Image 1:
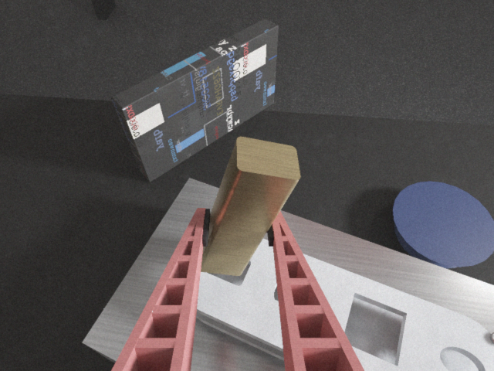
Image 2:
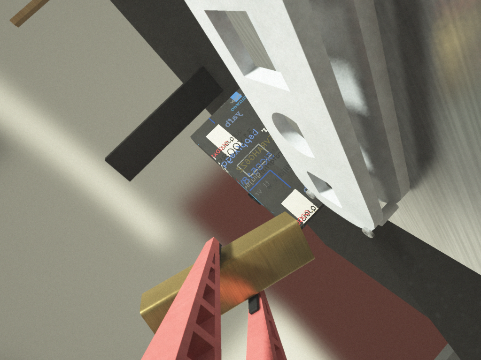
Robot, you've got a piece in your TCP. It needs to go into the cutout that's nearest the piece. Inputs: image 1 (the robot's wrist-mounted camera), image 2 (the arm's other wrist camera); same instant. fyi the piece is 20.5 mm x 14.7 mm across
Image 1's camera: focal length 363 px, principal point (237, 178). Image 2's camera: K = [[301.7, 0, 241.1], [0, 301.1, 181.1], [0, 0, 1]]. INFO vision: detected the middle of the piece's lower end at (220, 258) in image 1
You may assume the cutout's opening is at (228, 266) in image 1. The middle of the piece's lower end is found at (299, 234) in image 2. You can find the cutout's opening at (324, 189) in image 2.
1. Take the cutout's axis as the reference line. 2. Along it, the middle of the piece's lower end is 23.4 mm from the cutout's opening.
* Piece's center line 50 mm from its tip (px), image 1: (250, 194)
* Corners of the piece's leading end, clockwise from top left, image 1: (199, 242), (241, 247), (241, 276), (197, 271)
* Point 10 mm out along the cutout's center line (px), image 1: (227, 258)
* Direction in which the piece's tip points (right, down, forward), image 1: [-0.25, 0.62, 0.74]
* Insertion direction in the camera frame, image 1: [0.03, 0.60, 0.80]
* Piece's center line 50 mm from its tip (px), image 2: (197, 294)
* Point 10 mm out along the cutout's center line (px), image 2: (309, 205)
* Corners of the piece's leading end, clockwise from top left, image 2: (283, 210), (297, 220), (315, 260), (300, 246)
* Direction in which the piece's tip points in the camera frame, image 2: [0.87, -0.48, 0.12]
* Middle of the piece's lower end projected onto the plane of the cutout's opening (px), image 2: (335, 196)
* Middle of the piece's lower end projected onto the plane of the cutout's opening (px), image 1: (223, 278)

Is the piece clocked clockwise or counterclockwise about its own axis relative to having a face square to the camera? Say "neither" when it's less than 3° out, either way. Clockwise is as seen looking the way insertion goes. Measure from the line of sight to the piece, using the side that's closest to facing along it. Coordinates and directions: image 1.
Counterclockwise

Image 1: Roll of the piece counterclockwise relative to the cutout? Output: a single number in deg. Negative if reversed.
+24

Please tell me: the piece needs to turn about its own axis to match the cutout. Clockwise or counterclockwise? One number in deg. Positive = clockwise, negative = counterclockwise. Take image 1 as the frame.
+24

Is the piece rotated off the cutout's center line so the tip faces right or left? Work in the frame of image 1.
Left

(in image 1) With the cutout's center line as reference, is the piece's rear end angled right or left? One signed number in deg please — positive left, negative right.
-17

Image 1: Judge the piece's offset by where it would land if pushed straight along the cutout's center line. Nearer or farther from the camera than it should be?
nearer

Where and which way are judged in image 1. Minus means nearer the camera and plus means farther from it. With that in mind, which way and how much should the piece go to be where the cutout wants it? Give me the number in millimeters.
+6.0 mm
